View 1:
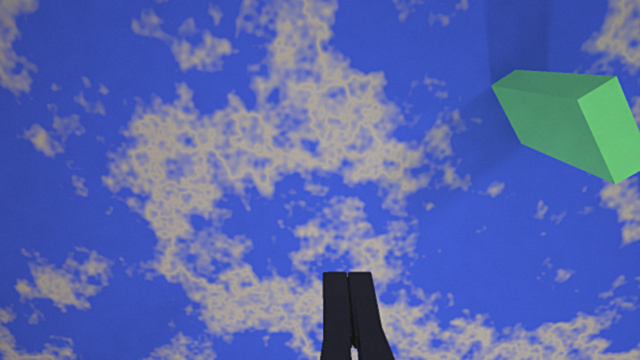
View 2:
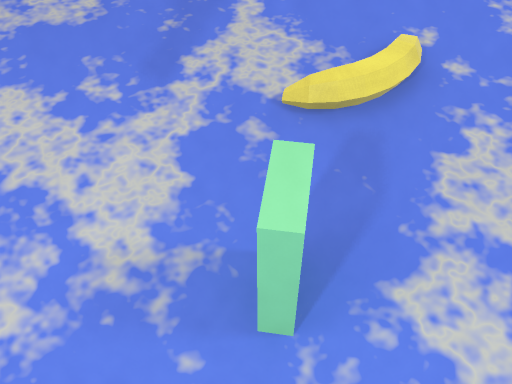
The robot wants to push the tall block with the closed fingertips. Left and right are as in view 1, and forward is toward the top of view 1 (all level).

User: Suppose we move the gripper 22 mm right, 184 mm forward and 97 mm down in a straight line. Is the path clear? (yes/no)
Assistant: no
